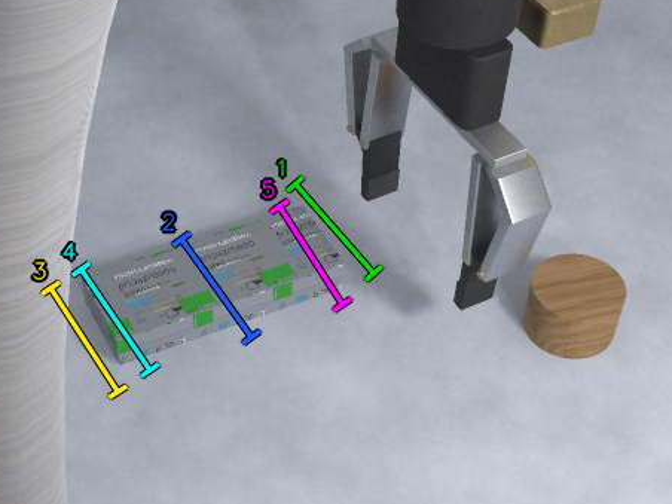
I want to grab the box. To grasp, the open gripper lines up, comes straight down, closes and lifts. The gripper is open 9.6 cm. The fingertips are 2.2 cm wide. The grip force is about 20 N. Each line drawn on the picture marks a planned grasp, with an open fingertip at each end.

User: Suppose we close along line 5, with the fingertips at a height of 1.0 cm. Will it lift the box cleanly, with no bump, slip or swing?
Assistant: Yes
